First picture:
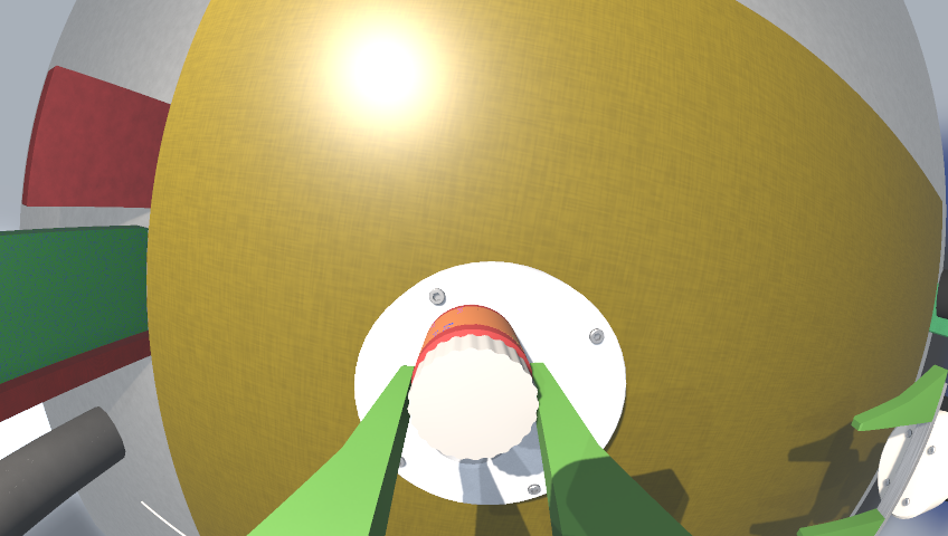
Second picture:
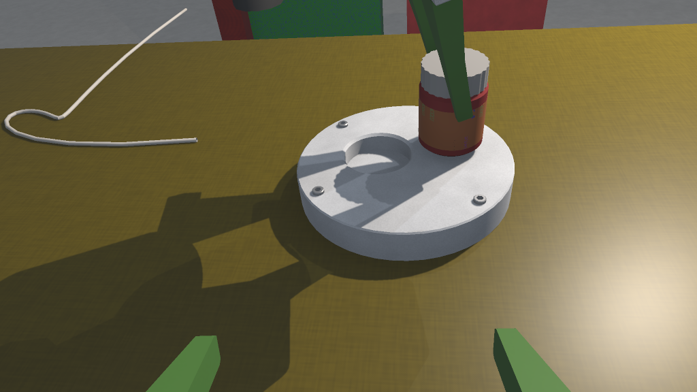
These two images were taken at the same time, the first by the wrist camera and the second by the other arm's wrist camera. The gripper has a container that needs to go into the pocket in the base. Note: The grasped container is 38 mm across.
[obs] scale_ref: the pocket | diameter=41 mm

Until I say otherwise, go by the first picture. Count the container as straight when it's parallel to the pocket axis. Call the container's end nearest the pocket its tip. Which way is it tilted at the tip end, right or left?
left
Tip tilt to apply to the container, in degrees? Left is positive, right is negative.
-2°
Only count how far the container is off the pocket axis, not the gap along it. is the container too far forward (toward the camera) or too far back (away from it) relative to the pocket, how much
too far forward, 44.1 mm
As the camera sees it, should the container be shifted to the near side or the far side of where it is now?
the far side
